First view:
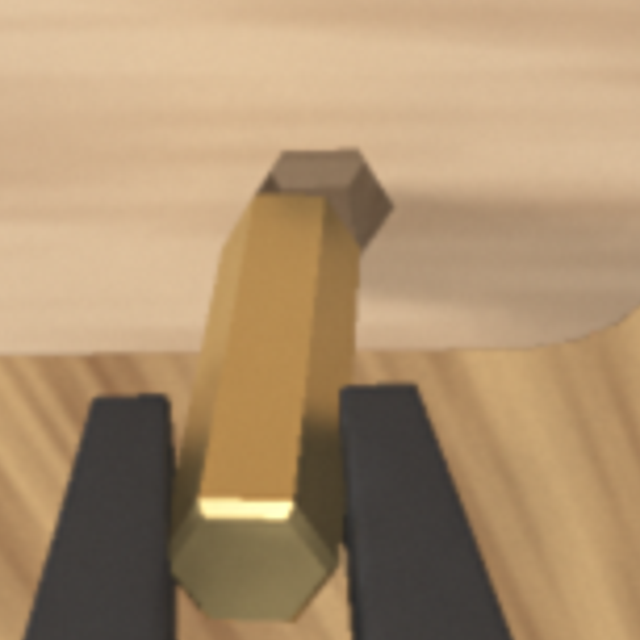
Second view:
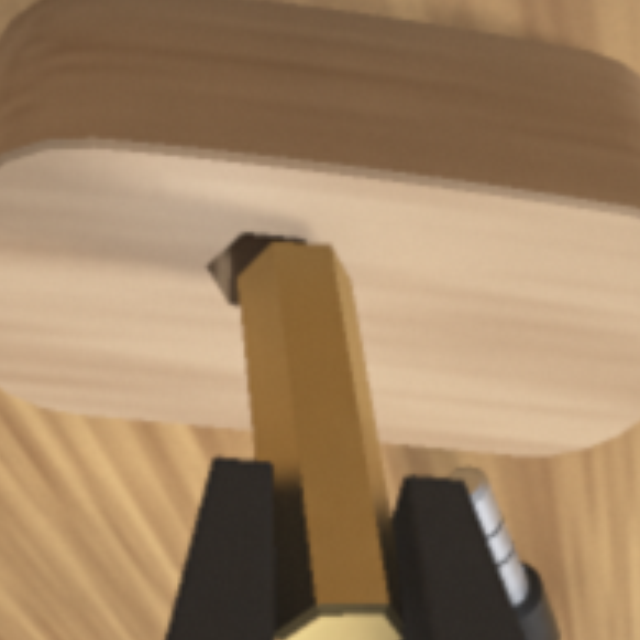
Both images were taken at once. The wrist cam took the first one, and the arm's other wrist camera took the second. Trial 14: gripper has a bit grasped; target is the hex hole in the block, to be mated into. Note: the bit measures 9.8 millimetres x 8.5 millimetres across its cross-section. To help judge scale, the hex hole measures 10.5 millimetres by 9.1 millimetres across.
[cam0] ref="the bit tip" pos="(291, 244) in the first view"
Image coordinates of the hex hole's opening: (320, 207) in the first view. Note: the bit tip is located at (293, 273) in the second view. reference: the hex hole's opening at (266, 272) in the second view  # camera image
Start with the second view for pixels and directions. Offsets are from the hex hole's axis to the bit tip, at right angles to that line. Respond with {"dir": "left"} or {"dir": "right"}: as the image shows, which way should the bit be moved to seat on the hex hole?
{"dir": "left"}
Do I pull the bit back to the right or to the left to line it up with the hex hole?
left
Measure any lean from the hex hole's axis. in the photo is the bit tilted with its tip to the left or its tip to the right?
left
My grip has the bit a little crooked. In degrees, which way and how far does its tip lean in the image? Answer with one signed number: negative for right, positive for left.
5°
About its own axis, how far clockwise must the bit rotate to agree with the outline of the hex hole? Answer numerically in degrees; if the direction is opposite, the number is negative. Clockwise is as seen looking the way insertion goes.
1
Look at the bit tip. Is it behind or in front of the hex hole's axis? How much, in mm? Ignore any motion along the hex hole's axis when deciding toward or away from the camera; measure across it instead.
In front, 2 mm
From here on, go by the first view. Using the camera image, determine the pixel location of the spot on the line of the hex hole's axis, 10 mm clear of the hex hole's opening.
(326, 280)
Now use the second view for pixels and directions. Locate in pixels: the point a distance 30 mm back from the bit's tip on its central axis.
(335, 584)
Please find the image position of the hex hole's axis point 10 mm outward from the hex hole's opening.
(265, 361)
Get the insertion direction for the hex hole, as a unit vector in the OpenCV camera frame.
[0.00, -0.82, 0.58]
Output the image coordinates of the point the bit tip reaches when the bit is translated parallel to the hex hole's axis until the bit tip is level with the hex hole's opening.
(293, 259)
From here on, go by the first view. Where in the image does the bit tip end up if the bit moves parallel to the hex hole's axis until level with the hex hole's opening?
(291, 232)
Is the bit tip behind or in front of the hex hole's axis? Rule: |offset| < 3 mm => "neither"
neither
